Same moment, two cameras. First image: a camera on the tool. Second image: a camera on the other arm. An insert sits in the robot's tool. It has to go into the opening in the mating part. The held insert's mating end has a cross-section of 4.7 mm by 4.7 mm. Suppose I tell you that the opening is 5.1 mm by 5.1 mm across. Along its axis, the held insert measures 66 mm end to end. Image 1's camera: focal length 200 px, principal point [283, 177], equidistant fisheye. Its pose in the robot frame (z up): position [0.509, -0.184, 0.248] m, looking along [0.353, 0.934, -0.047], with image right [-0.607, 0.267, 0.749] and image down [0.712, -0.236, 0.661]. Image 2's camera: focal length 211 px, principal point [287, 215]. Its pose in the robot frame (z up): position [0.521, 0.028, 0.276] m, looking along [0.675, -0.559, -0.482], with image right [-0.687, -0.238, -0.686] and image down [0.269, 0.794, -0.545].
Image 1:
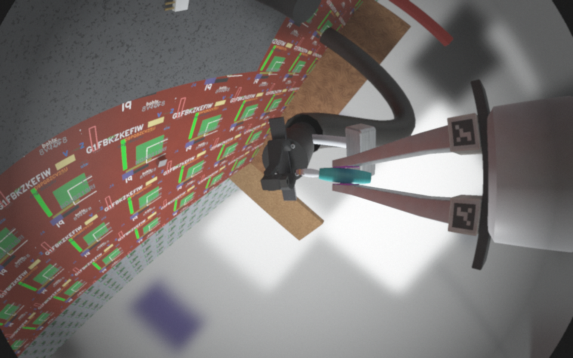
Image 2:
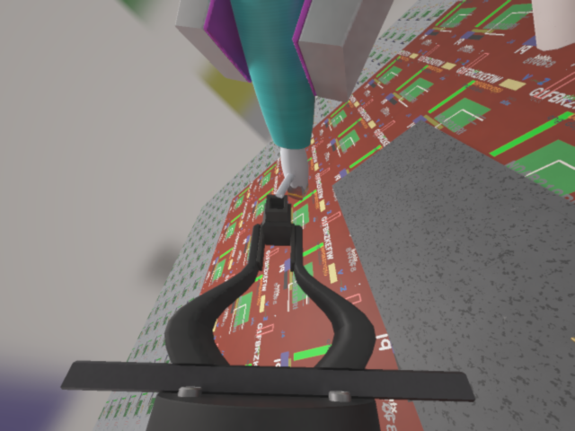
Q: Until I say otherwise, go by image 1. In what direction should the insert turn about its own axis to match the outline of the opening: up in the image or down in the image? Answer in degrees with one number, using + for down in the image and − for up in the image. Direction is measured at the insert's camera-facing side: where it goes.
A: 23.3
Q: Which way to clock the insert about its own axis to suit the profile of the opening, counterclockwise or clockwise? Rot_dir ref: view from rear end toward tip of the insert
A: counterclockwise
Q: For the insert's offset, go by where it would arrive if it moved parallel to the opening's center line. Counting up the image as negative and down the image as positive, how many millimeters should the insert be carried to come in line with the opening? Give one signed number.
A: +8.5 mm
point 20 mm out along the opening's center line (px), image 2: [274, 158]
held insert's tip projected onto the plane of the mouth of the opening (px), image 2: [298, 212]
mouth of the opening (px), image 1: [287, 181]
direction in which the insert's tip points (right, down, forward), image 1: [-0.97, -0.09, 0.22]
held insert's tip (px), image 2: [299, 197]
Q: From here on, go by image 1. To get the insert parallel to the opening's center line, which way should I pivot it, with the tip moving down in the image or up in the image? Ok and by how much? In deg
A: down, 7.5°
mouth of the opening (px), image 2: [276, 203]
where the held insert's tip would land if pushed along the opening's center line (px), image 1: [287, 172]
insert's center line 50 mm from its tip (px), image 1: [352, 176]
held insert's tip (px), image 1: [296, 171]
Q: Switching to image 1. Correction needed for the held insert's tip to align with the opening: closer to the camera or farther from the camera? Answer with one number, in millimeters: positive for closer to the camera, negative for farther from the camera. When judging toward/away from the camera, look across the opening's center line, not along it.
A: 0.3
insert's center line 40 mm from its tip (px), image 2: [276, 37]
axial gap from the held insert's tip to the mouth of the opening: 8.3 mm
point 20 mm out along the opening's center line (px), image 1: [309, 180]
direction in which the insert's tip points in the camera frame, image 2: [0.14, 0.57, 0.81]
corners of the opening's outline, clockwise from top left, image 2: [270, 197], [284, 197], [283, 208], [269, 208]
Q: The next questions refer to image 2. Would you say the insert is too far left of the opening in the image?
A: No
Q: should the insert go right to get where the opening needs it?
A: no
